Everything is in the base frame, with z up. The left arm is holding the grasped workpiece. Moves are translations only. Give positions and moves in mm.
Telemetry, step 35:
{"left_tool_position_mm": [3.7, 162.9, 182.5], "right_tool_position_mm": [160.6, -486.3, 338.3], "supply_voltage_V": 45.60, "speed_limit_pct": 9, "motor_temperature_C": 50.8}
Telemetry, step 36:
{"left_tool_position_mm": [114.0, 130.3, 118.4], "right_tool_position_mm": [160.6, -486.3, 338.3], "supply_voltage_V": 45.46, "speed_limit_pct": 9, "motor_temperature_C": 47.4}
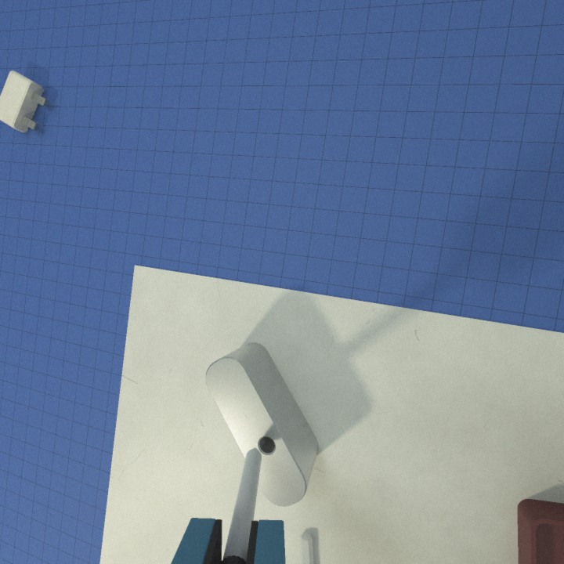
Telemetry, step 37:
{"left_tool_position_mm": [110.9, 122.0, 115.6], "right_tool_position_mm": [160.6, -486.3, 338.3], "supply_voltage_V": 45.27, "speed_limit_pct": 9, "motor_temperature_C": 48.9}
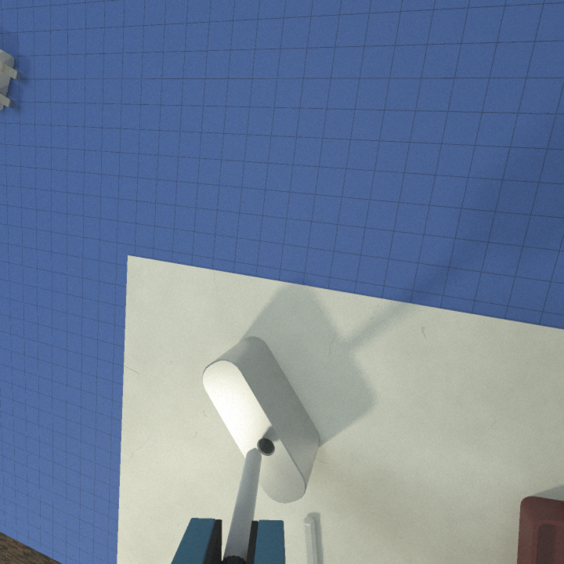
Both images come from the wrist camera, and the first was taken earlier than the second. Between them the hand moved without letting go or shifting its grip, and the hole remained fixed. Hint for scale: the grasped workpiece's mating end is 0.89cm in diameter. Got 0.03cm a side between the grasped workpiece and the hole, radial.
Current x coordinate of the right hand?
160.6 mm
